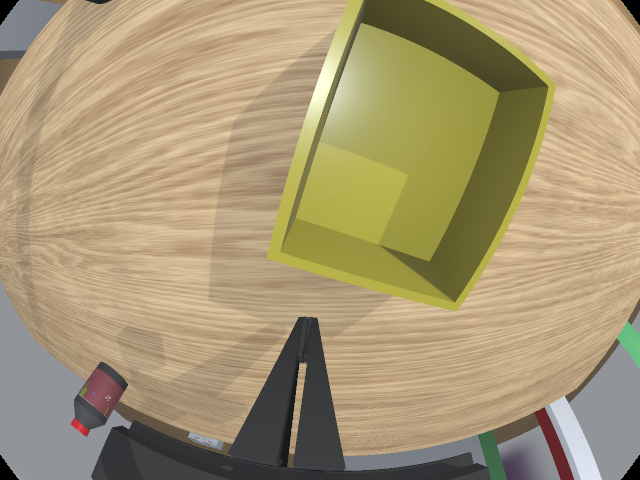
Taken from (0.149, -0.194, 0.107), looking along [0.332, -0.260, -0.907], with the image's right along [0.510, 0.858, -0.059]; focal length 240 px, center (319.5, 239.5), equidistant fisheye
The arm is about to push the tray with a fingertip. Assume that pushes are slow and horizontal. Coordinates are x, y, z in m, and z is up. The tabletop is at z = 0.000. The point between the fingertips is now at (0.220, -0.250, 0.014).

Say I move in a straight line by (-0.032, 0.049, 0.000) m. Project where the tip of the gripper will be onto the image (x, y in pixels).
(366, 230)

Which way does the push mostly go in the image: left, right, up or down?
up

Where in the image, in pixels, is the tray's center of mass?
(414, 147)

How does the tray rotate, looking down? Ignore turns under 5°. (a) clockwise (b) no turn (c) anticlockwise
b
